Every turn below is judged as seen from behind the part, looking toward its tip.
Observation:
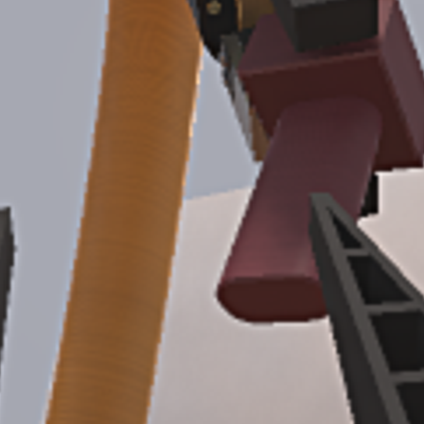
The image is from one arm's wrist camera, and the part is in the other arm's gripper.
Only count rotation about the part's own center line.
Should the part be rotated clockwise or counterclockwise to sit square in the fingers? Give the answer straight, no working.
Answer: counterclockwise

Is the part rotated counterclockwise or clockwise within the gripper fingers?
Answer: clockwise
